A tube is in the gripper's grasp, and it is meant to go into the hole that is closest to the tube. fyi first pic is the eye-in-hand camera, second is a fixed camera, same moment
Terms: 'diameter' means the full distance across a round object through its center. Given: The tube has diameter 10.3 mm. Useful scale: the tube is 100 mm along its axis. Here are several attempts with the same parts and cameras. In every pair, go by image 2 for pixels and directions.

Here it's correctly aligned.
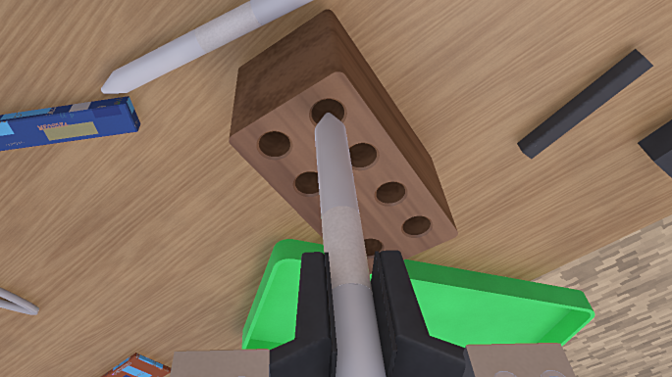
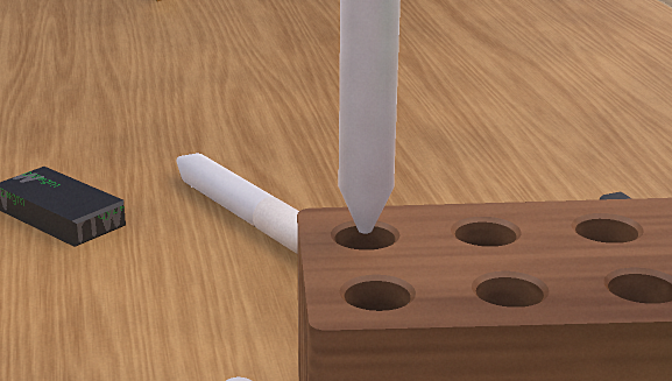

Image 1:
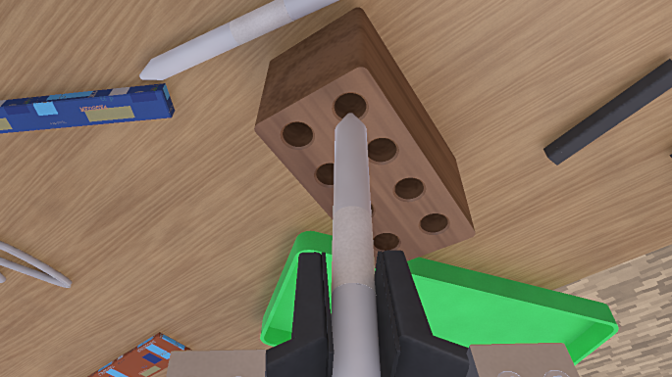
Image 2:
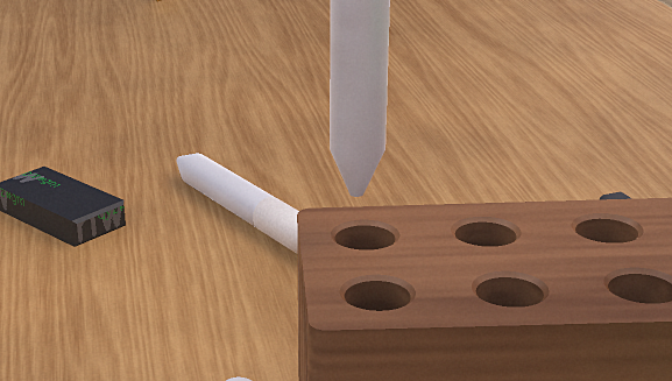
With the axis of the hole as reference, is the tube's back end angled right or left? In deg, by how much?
0°

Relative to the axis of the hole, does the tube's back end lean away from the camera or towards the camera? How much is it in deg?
0°

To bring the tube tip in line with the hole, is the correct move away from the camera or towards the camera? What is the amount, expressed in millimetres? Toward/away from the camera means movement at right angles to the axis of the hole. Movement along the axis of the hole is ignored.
Towards, 0.8 mm

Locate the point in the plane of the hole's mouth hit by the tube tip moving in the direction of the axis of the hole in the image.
(355, 232)

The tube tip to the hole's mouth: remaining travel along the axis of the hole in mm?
8.0 mm

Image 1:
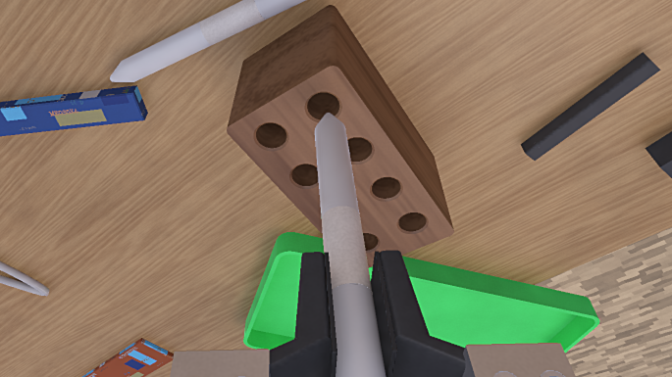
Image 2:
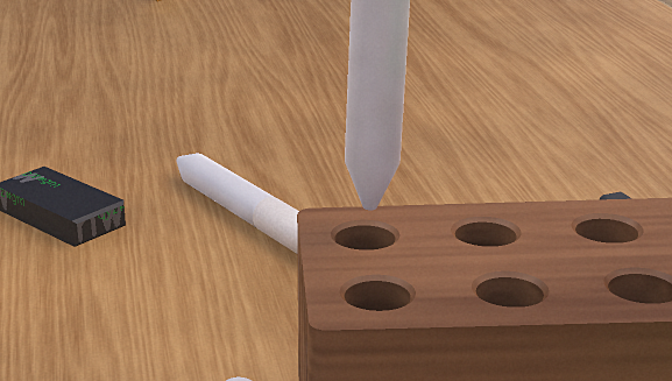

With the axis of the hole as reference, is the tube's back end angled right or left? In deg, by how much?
Right, 1°

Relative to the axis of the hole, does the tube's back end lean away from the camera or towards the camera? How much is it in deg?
Away, 3°

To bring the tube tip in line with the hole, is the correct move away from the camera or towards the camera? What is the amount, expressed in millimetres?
Towards, 1.4 mm

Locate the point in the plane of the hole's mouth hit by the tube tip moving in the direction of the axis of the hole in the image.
(369, 231)

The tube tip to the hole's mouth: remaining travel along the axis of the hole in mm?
5.0 mm

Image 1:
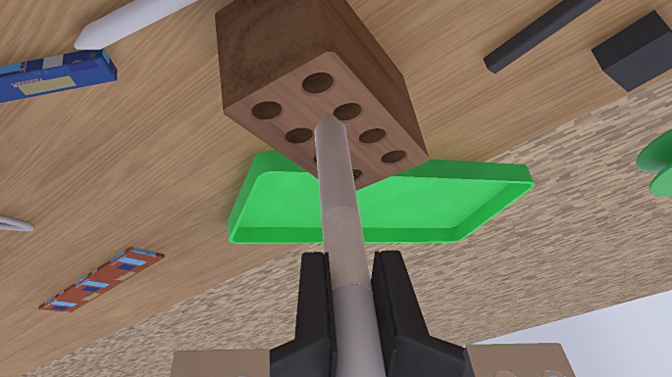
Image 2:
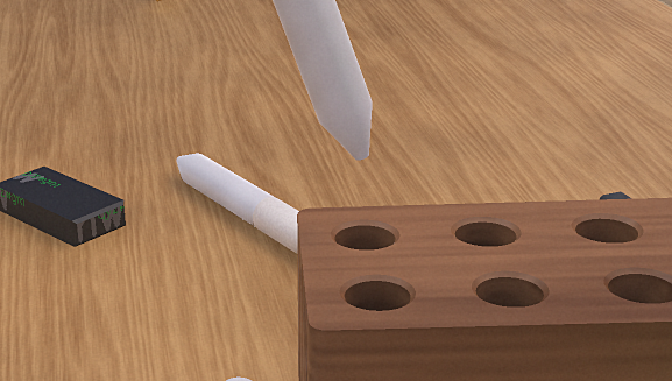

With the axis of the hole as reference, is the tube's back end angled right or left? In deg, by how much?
Left, 20°

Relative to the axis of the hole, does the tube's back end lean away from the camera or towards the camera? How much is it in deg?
Away, 3°

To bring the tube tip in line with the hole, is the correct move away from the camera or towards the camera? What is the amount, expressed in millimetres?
Towards, 1.5 mm

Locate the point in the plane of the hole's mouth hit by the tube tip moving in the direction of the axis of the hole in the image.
(360, 230)

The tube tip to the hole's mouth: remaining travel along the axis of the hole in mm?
15.1 mm
